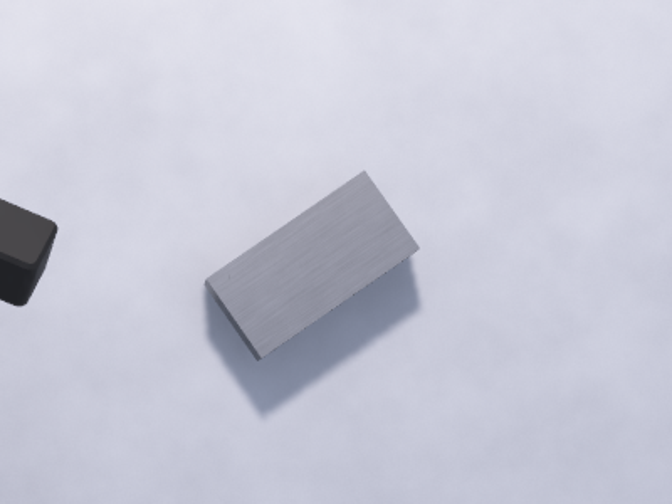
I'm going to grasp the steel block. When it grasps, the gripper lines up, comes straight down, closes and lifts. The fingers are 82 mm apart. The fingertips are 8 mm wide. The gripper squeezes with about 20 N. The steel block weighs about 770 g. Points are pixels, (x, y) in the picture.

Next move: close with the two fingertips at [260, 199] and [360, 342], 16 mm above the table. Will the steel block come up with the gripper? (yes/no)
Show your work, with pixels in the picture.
Way in: clear.
The fingers overlap it by 9 mm from their tips.
Width at the pads: 44 mm
Once gripped, the pads press on it head-on.
Weight: about 770 g
Center of mass: [310, 266], 2 mm horizontally from the middle of where it's gripped
The pads can hold that.
Answer: yes
